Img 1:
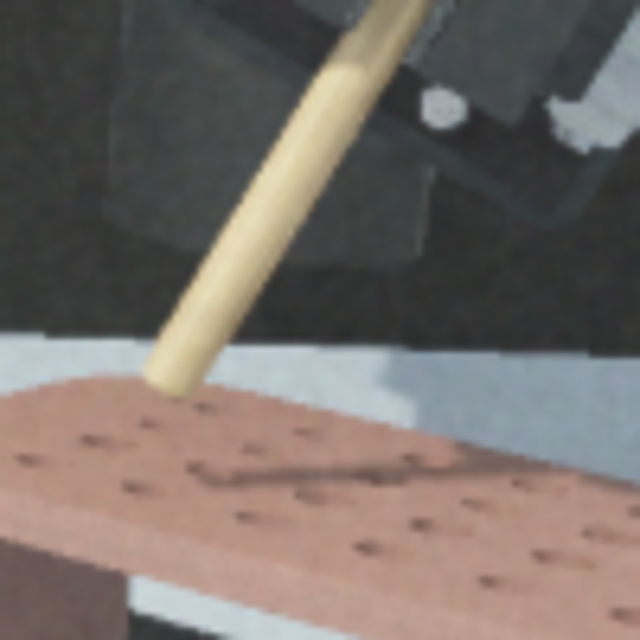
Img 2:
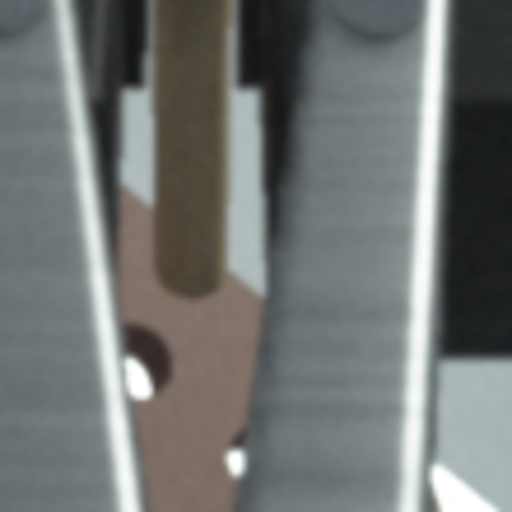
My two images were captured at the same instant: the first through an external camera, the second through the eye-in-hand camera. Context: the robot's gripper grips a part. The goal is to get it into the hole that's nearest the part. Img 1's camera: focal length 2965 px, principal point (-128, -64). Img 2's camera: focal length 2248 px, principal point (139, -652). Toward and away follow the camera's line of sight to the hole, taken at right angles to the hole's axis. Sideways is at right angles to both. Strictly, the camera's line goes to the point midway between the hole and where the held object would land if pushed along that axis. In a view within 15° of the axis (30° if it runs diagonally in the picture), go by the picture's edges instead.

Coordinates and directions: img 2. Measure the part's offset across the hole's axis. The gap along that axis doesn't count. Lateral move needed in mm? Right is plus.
0.8 mm
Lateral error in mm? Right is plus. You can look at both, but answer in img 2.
-0.8 mm
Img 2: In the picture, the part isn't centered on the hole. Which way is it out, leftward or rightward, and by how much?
Leftward, 0.8 mm
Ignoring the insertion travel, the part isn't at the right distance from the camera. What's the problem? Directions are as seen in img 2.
It's too far from the camera.
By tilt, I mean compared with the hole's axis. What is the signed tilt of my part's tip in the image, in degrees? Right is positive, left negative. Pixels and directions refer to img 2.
23°
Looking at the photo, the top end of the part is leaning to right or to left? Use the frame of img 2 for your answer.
left
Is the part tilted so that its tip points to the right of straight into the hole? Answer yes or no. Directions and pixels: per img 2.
yes
